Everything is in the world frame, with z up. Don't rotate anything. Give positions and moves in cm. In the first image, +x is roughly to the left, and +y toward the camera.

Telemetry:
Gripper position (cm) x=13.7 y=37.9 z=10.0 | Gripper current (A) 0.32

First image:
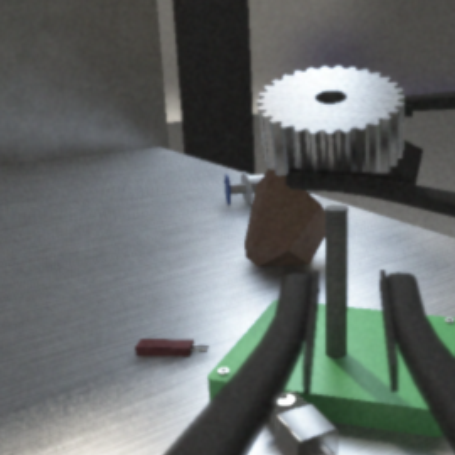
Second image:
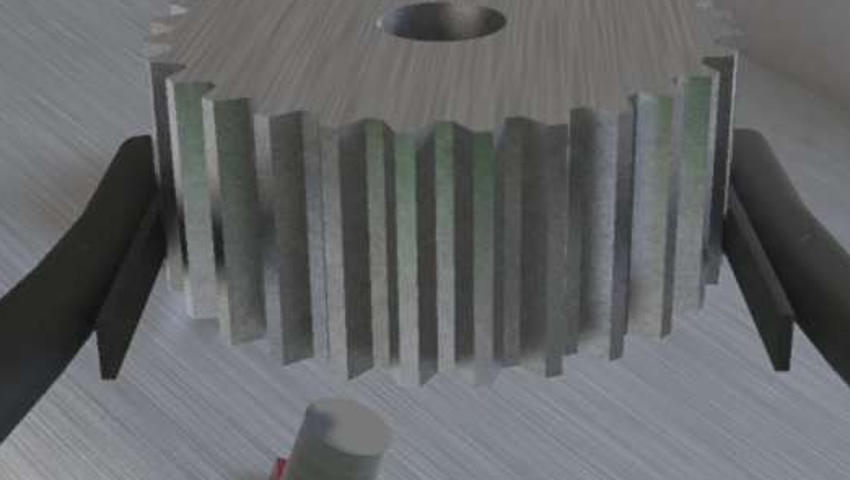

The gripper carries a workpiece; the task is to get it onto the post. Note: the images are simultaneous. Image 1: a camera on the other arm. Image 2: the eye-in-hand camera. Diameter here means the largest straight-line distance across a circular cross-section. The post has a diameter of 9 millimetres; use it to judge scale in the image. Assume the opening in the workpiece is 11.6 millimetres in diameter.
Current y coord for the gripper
37.9
